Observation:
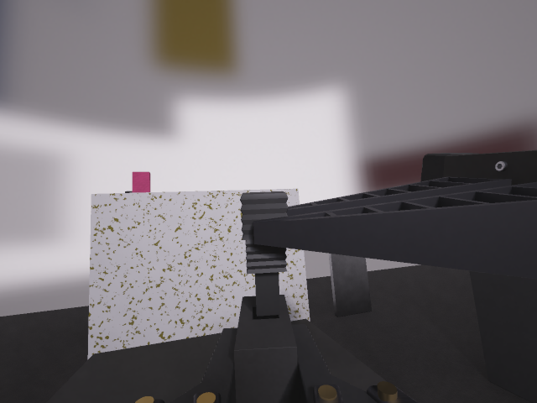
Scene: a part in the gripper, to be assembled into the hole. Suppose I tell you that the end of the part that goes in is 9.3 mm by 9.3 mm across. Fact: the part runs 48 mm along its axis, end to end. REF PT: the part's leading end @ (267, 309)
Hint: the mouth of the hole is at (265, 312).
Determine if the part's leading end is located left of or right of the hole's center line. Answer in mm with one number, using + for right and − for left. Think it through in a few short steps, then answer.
Leading end at (267, 309), hole at (265, 312)
Gap along the axis ≈ 0.3 mm
Pushed straight in, it lands at (267, 310)
Its miss has a component of 2.4 px right
Scale that way ≈ 2.45 px/mm
Offset = 2.4 / 2.45 = 1.0 mm
Answer: 1.0

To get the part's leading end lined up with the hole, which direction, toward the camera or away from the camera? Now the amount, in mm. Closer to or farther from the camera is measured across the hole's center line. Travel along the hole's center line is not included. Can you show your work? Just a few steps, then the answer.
Leading end at (267, 309), hole at (265, 312)
Gap along the axis ≈ 0.3 mm
Pushed straight in, it lands at (267, 310)
Its miss has a component of 1.7 px away from the camera
Scale that way ≈ 1.18 px/mm
Offset = 1.7 / 1.18 = 1.4 mm
Answer: 1.4 mm toward

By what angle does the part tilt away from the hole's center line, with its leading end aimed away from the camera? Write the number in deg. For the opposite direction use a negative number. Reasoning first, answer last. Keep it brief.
If it were straight, the part would be seen about 64° from end-on
It's seen about 61° from end-on
Its rear end leans 64 - 61 = 3° toward the camera, so its leading end points away from the camera
Answer: 3
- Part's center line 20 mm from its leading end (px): (265, 262)
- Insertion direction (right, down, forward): [0.04, 1.00, 0.04]
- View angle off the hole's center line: 64 degrees
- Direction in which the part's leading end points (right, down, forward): [0.04, 0.99, 0.09]
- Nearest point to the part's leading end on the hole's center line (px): (265, 311)
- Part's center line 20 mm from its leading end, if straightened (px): (265, 261)
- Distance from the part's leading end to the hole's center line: 1.7 mm
